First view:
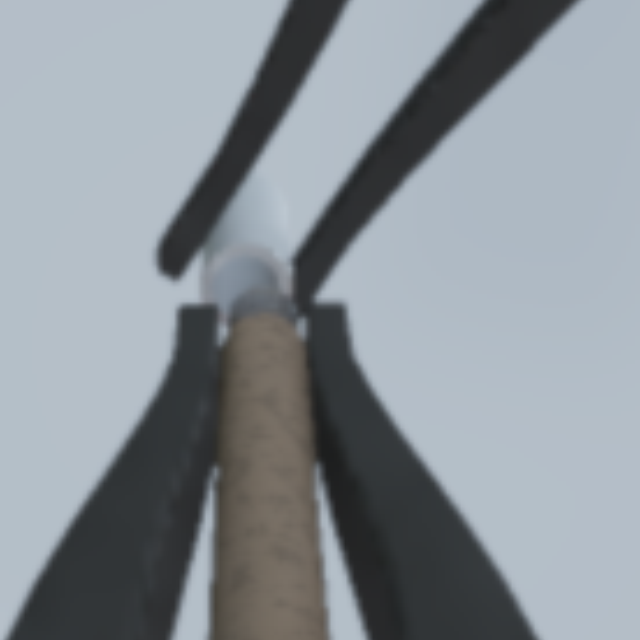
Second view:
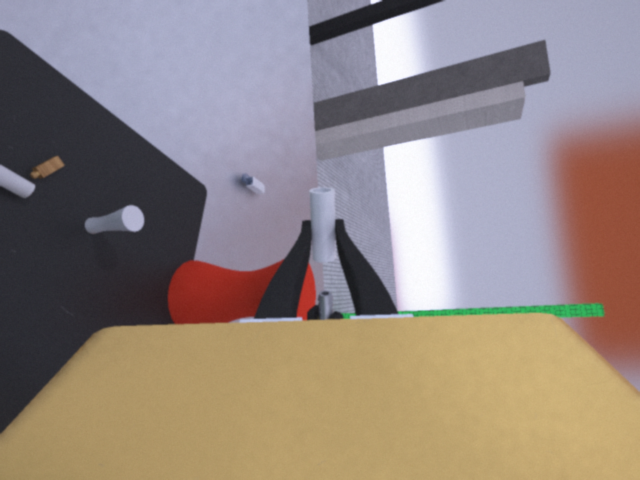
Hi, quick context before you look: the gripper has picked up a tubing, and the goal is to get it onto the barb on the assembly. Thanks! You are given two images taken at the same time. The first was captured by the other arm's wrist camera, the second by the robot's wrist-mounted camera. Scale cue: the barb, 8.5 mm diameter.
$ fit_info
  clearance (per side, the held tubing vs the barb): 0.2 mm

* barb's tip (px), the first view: (262, 311)
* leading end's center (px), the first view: (245, 288)
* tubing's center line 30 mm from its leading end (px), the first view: (246, 225)
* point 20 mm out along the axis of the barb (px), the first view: (261, 262)
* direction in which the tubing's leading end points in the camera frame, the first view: [0.01, 0.34, -0.94]
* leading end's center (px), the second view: (324, 258)
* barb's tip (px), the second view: (325, 293)
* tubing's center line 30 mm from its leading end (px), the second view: (322, 203)
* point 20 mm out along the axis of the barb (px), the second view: (324, 259)
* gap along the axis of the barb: 18.8 mm
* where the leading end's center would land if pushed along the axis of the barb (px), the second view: (325, 289)
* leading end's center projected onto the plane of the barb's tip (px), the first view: (245, 336)
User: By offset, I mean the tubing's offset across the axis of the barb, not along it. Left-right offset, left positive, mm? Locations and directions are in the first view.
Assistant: 2.0 mm
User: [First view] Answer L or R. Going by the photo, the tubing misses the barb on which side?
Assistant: L
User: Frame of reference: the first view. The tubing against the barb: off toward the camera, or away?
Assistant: away
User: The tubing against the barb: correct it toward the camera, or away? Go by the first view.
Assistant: toward the camera
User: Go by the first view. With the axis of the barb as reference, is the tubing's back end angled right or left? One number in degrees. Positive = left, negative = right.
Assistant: 0
